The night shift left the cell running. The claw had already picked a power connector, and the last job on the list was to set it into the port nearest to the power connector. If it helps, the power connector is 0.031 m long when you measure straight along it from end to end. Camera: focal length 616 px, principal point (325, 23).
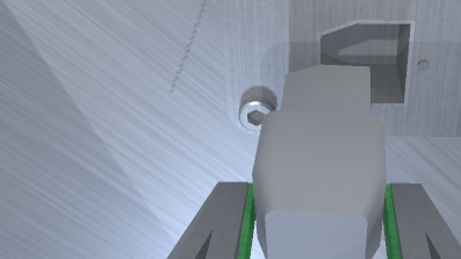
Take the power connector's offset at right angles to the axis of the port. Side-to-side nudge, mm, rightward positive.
6.9 mm
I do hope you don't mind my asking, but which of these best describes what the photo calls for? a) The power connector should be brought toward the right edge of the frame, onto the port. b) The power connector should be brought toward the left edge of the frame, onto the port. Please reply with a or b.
a
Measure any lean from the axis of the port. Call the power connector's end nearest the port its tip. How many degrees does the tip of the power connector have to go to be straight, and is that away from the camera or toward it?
6°, away from the camera
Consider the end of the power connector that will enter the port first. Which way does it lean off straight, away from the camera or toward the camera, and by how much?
Toward the camera, 6°
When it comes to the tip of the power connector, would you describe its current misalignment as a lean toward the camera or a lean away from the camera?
Toward
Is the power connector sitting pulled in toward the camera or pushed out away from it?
Pushed out away from the camera, 6.1 mm.
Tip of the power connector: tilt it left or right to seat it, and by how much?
Left by 3°
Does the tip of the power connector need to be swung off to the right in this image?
No.
